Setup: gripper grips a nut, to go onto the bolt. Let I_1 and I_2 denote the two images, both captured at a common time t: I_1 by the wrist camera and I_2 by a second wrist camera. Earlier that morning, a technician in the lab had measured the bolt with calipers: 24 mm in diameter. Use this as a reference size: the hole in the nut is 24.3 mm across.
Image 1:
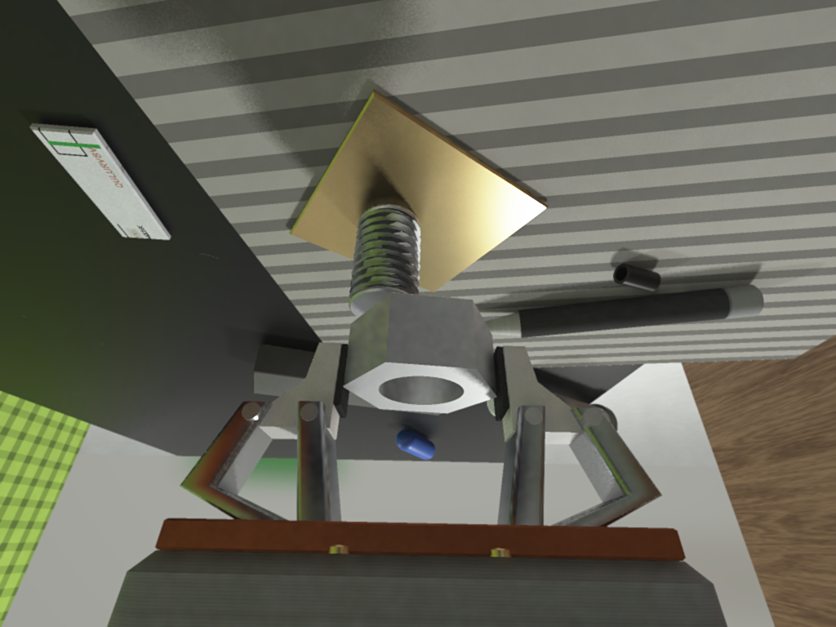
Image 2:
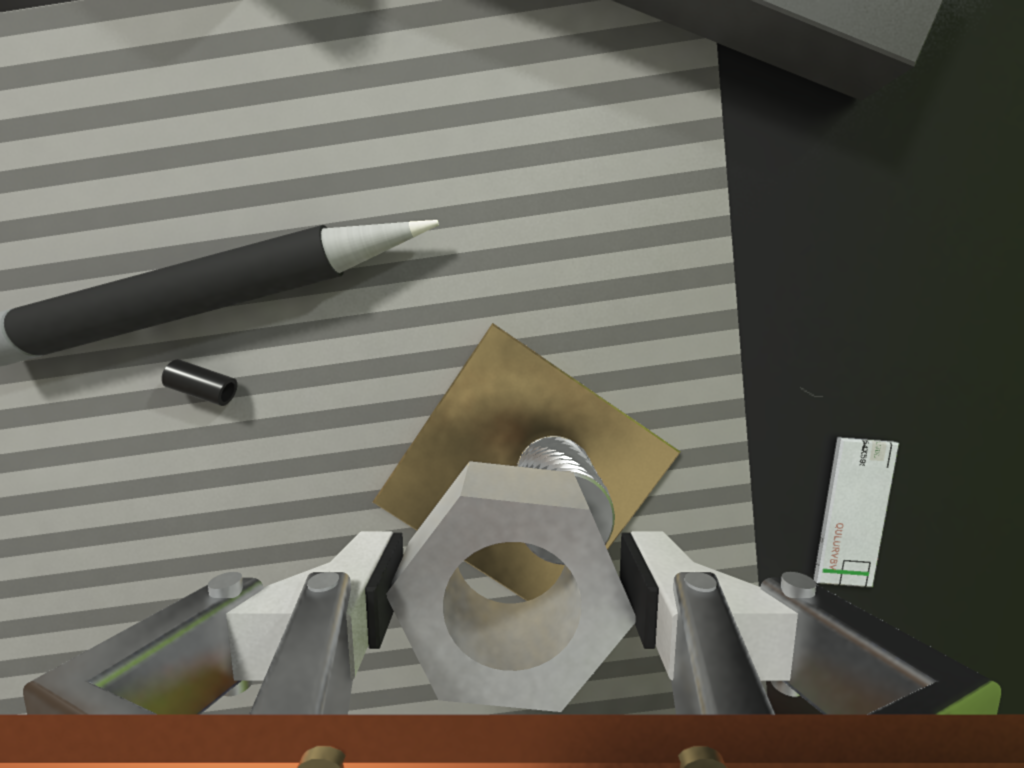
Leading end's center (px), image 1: (422, 328)
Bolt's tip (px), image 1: (383, 309)
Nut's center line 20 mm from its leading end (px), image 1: (421, 390)
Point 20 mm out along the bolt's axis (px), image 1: (379, 365)
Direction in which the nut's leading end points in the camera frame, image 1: [0.03, -0.86, 0.51]
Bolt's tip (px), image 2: (566, 520)
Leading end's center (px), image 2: (511, 551)
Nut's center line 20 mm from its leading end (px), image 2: (512, 606)
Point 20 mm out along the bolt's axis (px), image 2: (578, 562)
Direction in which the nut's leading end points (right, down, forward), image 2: [-0.01, -0.13, 0.99]
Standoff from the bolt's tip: 9 mm
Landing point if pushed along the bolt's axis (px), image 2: (511, 533)
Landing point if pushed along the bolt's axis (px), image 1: (423, 304)
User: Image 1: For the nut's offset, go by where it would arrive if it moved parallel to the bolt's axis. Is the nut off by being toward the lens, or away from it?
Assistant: Toward the lens, 4 mm.
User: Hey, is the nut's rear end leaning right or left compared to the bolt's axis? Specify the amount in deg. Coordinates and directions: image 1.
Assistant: Left, 1 degree
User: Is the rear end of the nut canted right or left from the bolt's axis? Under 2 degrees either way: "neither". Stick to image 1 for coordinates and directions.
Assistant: neither
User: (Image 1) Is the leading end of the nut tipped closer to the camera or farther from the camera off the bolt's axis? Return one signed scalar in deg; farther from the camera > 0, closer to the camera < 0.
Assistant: 0
